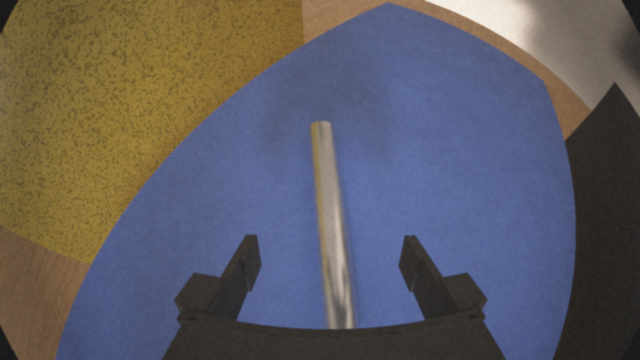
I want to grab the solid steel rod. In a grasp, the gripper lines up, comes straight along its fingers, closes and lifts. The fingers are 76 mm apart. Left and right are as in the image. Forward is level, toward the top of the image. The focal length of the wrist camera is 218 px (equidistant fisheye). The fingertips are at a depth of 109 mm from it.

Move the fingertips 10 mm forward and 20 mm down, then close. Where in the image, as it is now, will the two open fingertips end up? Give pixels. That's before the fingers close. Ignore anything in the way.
(269, 241) and (389, 241)

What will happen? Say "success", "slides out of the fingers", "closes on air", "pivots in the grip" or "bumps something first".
slides out of the fingers

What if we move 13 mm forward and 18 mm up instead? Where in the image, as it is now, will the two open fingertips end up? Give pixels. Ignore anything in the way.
(252, 218) and (409, 219)

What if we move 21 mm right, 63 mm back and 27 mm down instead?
(301, 354) and (421, 345)

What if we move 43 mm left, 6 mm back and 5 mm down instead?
(195, 255) and (321, 266)

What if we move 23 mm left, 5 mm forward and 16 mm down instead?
(233, 245) and (355, 250)
